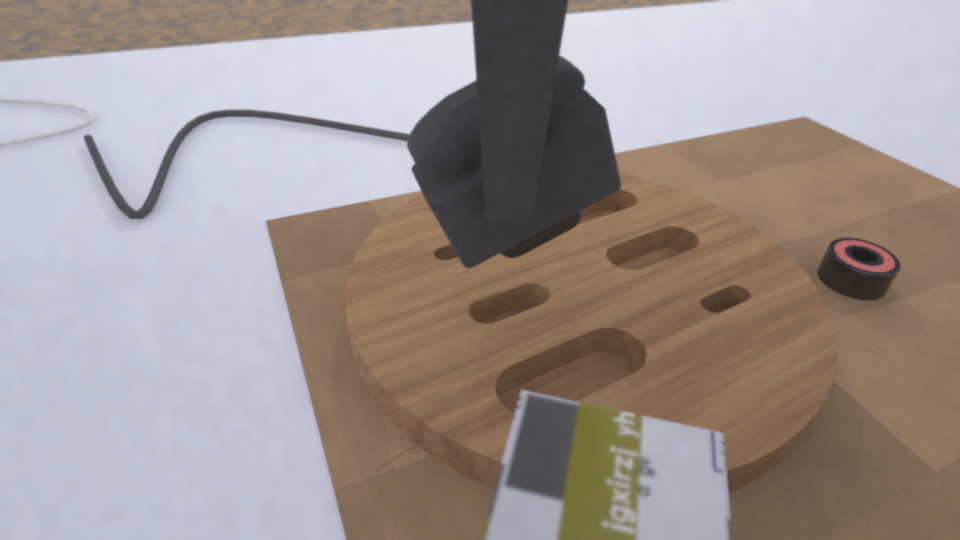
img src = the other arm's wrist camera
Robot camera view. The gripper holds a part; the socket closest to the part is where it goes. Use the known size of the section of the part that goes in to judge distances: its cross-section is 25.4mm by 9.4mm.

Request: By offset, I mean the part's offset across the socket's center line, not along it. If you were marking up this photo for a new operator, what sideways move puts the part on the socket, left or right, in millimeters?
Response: Left, 7 mm
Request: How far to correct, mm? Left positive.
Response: 7 mm
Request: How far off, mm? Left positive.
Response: -7 mm
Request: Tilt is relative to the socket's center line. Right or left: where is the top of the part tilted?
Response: left
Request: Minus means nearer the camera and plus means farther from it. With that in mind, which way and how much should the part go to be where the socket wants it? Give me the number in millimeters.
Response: -2 mm
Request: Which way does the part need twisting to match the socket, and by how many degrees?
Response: Counterclockwise, 12°
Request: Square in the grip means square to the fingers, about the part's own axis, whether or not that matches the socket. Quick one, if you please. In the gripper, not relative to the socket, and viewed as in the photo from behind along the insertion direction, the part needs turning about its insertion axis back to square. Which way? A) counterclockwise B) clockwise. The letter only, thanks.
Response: B
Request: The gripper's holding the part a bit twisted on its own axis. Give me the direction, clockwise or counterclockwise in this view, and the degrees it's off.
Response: Counterclockwise, 21°
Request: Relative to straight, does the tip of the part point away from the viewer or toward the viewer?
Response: away
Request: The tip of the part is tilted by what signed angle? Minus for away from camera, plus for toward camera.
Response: -15°
